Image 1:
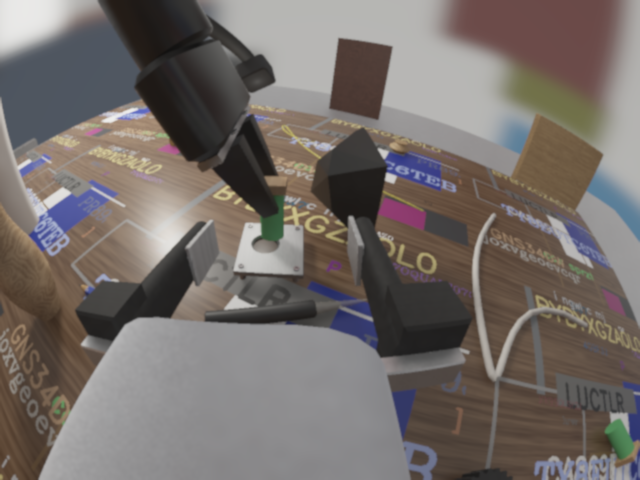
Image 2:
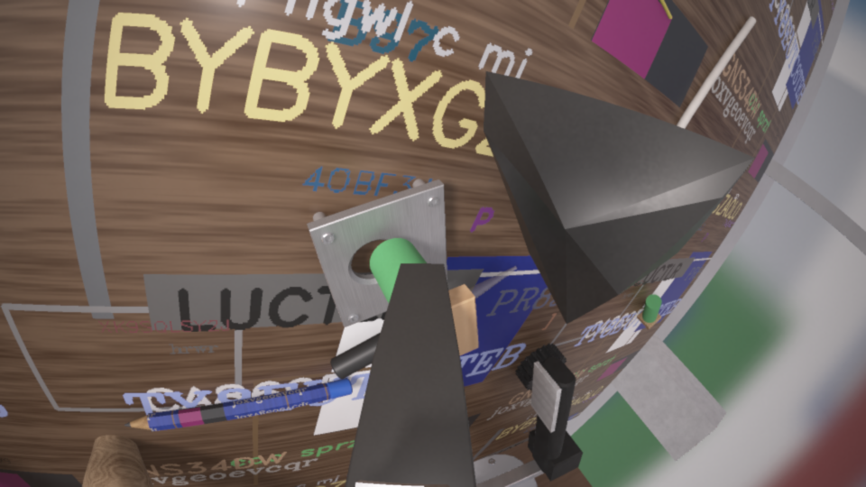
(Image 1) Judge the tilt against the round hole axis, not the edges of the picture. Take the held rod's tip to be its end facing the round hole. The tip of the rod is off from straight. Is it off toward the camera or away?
toward
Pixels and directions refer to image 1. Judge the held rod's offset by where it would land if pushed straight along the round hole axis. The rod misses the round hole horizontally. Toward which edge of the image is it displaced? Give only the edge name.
right
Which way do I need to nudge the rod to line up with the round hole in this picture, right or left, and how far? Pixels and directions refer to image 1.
Left, 6 mm
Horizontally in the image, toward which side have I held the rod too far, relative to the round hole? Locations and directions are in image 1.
The right.
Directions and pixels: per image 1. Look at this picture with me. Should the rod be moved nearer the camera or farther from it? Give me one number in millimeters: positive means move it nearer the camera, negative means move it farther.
+4 mm
